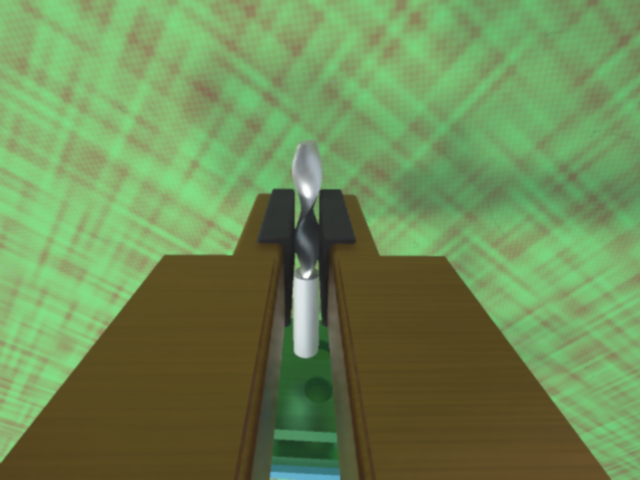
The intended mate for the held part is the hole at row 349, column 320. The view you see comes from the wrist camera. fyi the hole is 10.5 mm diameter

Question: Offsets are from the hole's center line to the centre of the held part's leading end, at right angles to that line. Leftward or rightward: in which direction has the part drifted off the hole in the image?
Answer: Leftward
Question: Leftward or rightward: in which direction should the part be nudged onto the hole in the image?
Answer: Rightward
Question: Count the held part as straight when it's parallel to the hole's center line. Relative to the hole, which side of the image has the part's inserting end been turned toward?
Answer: Right
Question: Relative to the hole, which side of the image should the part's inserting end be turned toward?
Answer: Left
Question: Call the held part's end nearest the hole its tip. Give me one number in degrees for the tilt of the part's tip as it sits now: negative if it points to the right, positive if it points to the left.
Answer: -3°
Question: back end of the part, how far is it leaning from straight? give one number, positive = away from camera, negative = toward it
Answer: +9°
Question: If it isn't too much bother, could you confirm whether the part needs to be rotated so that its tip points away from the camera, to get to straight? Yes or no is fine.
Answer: Yes
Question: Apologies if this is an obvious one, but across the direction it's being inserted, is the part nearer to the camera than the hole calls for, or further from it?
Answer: nearer
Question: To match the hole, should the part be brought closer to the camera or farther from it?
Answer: Farther
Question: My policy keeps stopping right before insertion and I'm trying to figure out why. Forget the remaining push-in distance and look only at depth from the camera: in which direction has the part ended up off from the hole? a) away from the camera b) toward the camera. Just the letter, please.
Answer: b
